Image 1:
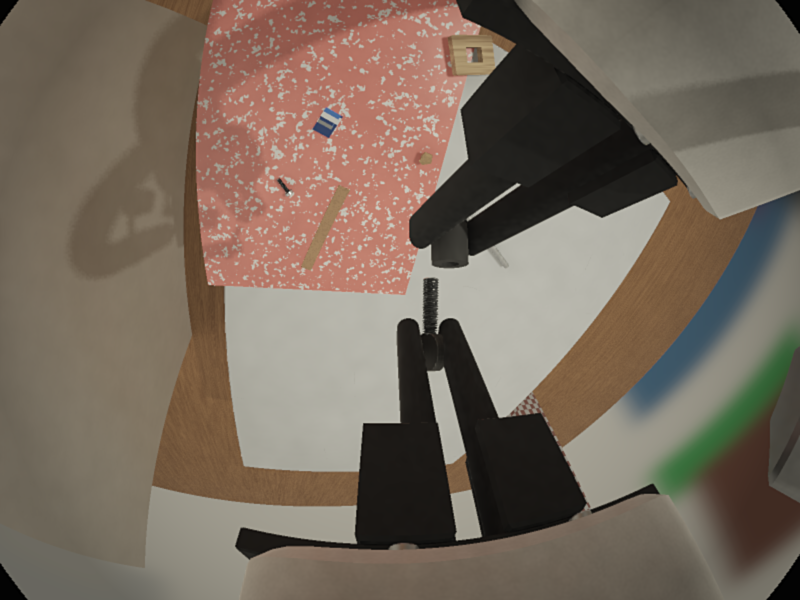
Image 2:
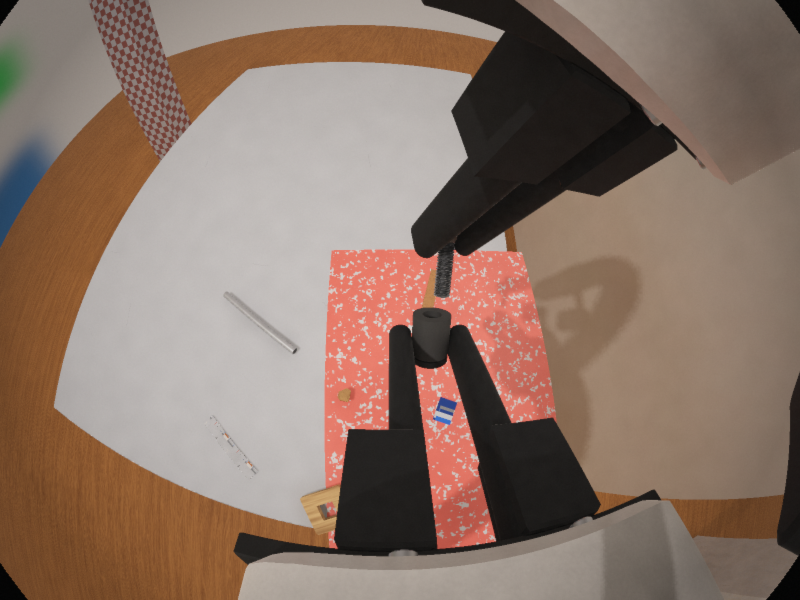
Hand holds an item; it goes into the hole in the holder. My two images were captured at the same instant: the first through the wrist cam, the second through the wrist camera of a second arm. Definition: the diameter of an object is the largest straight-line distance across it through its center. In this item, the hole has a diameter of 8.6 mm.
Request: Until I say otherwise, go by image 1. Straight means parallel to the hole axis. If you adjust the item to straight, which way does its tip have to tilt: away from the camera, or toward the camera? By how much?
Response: Toward the camera, 2 degrees
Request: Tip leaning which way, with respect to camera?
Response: Away from the camera.
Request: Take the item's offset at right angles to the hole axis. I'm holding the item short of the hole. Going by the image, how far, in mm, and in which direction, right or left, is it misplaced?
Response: 9.2 mm, left
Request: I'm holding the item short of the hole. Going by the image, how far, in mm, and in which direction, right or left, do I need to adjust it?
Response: 9.2 mm, right
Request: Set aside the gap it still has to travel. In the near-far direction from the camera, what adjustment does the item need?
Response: Move it nearer the camera.
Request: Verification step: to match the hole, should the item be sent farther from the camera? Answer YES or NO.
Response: NO
